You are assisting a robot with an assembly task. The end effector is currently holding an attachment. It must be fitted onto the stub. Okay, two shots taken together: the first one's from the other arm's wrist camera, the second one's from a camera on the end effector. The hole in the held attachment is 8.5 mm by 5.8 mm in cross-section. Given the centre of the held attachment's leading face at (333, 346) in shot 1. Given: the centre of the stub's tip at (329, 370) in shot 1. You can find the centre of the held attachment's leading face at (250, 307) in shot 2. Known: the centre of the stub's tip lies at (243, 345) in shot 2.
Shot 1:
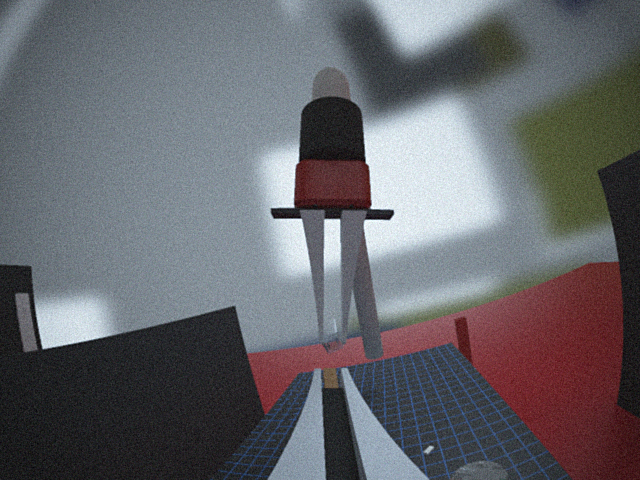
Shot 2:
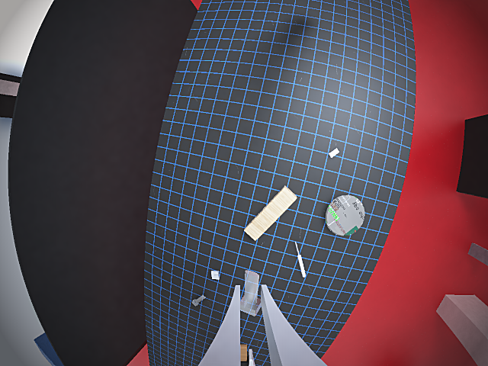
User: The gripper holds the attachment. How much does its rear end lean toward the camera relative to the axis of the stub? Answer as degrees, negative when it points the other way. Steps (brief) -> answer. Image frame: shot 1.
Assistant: Leading end at (333, 346)
30 mm back along its center line: (331, 329)
If it were straight, that would be at (331, 334)
The difference has a component of 5.6 px toward the camera
At about 0.97 px/mm, that's 5.6 / 0.97 = 5.8 mm
Its rear end leans asin(5.8 / 30) = 11° that way, so its leading end points away from the camera
Final answer: 11
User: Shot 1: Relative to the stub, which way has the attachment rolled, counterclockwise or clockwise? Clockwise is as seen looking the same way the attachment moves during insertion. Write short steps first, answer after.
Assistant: Across its leading end, its midline runs from (325, 349) to (341, 342)
Matched to the stub, that would run from (324, 346) to (341, 345)
So it's rolled about 28° clockwise
Final answer: Clockwise
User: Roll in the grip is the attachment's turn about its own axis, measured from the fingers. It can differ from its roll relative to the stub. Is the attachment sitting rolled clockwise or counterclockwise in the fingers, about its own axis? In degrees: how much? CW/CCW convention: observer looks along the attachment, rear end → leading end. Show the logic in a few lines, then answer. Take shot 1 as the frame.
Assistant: Across its leading end, its midline runs from (325, 349) to (341, 342)
Square in the fingers, that would run from (324, 346) to (341, 345)
So it's rolled about 28° clockwise
Final answer: 28° clockwise
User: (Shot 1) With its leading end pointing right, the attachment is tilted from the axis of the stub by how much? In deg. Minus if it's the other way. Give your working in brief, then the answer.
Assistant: Leading end at (333, 346)
30 mm back along its center line: (331, 329)
If it were straight, that would be at (331, 334)
The difference has a component of 0.9 px right
At about 1.04 px/mm, that's 0.9 / 1.04 = 0.9 mm
Its rear end leans asin(0.9 / 30) = 2° that way, so its leading end points left
Final answer: -2
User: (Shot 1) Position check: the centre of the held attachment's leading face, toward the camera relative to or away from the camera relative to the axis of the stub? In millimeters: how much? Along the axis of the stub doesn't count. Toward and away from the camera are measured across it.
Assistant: 4.4 mm away
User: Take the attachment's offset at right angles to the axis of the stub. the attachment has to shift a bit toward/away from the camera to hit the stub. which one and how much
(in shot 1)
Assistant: toward, 4.4 mm
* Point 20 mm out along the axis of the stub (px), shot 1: (328, 358)
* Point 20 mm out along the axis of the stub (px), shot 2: (243, 334)
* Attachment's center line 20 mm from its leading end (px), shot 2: (250, 294)
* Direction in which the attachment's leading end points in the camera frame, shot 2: [-0.01, 0.91, 0.41]
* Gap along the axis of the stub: 54.9 mm
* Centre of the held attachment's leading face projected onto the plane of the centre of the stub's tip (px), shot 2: (248, 342)
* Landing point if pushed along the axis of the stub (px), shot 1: (337, 375)
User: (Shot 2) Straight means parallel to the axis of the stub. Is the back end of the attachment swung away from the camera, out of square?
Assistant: No
